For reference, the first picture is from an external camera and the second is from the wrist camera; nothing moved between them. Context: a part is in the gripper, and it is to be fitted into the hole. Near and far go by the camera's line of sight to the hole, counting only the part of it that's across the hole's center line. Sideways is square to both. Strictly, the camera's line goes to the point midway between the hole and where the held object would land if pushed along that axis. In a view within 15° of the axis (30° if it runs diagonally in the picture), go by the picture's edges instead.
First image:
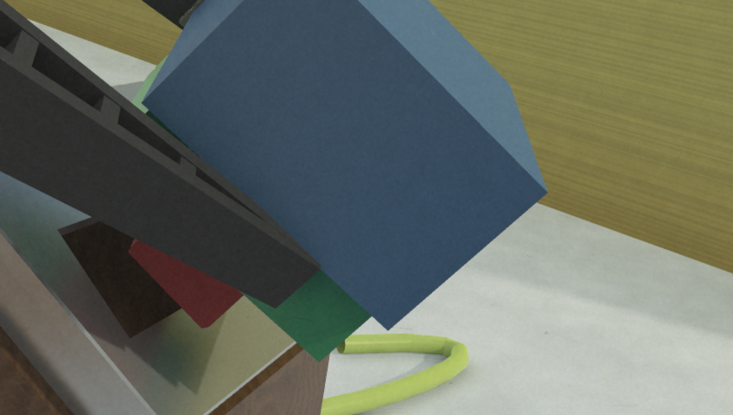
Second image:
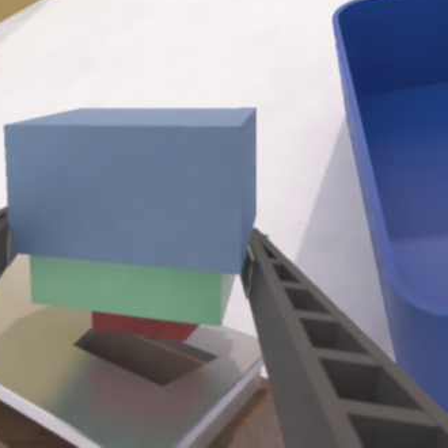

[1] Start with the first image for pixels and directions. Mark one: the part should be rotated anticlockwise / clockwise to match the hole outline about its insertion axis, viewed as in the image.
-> clockwise

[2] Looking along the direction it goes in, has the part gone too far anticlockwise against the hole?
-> Yes

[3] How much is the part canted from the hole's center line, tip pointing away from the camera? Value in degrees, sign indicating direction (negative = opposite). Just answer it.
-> -4

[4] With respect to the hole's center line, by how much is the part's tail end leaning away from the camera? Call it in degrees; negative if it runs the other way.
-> 4
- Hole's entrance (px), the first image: x=139, y=261
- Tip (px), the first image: x=177, y=255
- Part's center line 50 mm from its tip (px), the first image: x=400, y=45
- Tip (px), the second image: x=146, y=321
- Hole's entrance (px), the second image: x=138, y=348
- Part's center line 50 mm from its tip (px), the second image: x=142, y=133
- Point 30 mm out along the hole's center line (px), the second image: x=142, y=236
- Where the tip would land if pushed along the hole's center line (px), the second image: x=145, y=342
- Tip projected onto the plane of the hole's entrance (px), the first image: x=153, y=277

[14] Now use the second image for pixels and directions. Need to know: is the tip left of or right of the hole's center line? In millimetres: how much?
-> Right, 2 mm

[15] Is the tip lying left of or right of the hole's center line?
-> Right

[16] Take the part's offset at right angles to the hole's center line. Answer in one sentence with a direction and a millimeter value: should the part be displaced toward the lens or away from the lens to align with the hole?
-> It should be displaced 3 mm toward the lens.

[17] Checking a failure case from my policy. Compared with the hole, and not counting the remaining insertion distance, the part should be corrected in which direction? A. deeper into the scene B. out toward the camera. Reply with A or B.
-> B
